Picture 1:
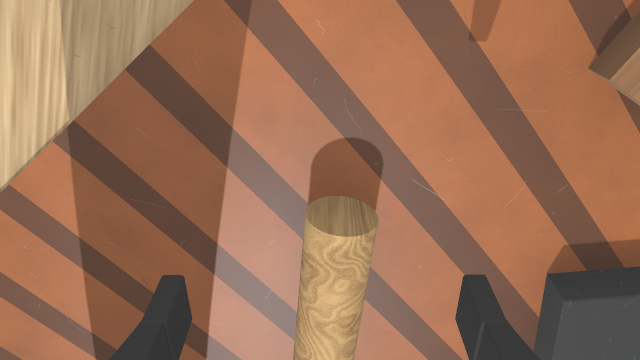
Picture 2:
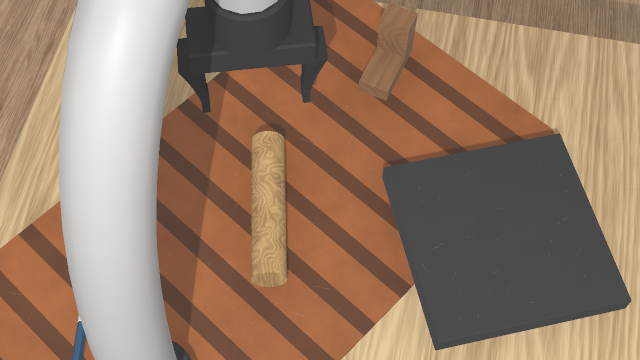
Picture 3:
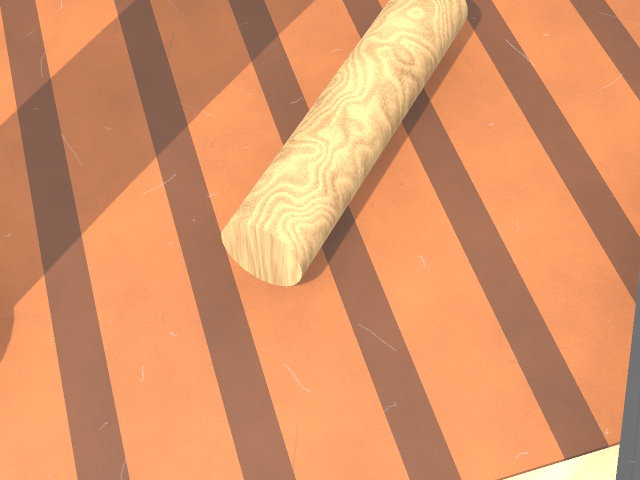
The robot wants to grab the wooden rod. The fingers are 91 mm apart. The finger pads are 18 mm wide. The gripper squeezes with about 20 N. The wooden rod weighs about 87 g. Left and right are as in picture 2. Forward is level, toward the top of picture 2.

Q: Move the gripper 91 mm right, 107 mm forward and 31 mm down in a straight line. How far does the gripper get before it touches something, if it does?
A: About 130 mm
